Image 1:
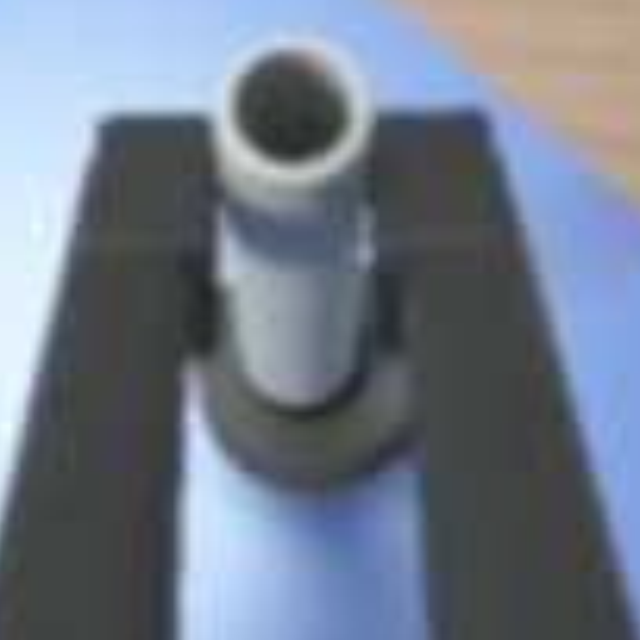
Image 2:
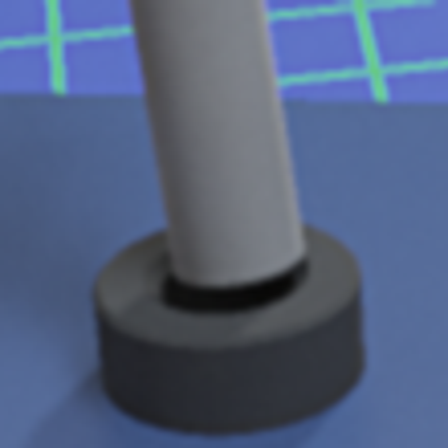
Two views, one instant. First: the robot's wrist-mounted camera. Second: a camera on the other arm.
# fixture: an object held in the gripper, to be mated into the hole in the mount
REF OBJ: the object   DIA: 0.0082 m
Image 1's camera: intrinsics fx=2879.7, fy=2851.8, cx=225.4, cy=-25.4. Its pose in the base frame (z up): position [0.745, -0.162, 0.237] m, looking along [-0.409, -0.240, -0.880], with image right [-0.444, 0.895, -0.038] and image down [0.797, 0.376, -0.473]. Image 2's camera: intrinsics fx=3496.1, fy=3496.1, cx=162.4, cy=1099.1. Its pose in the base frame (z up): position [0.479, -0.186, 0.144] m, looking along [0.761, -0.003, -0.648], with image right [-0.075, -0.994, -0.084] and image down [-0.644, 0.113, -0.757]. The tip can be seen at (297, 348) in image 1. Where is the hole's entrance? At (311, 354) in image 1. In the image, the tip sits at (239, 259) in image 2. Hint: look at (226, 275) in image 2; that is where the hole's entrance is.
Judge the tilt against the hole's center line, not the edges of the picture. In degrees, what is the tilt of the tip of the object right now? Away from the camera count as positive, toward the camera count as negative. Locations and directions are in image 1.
+9°

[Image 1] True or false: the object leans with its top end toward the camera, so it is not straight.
True

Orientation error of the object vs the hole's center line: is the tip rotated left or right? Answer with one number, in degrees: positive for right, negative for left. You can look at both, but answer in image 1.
0

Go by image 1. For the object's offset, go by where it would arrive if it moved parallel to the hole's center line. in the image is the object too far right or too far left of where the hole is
too far left

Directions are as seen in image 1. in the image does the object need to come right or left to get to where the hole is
right
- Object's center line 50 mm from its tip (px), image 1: (294, 167)
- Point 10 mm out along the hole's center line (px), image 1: (309, 303)
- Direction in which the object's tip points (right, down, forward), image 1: [0.03, 0.33, 0.94]
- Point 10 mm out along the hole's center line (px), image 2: (214, 126)
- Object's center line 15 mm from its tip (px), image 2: (199, 22)
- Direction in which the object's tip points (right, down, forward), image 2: [0.17, 0.83, 0.54]
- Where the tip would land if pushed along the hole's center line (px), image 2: (239, 271)
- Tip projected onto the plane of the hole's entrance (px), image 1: (297, 352)

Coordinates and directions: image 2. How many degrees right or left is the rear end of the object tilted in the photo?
5° left.

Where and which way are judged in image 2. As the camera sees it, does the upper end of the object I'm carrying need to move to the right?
Yes
